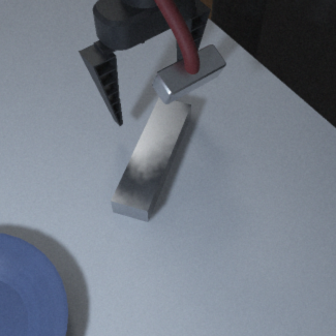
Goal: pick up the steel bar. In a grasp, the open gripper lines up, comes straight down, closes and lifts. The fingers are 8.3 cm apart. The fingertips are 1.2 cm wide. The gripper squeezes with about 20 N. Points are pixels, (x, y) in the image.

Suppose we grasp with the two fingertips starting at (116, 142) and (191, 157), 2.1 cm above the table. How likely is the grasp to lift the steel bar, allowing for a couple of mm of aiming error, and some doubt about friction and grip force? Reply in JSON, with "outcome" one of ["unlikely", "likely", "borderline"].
{"outcome": "borderline"}
